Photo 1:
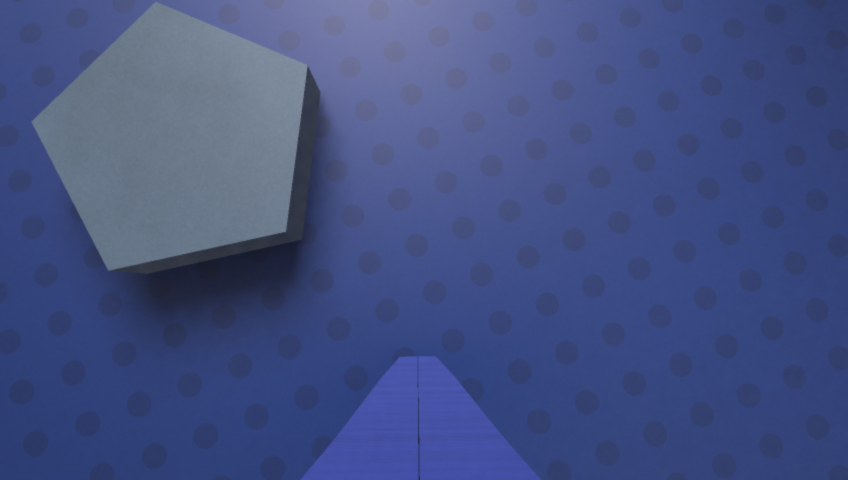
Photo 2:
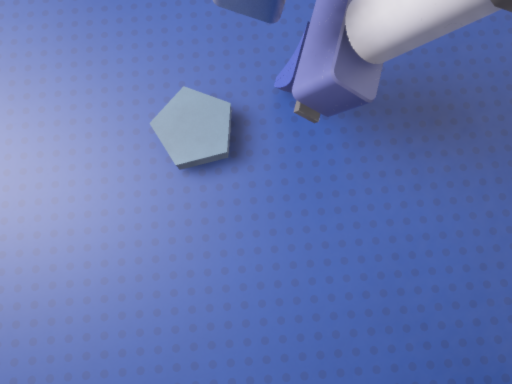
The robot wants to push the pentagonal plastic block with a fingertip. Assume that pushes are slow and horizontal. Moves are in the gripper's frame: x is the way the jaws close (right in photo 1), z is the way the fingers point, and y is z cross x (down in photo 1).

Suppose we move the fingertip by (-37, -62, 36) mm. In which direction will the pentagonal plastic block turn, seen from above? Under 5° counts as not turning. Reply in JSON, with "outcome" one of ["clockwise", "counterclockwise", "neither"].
{"outcome": "counterclockwise"}
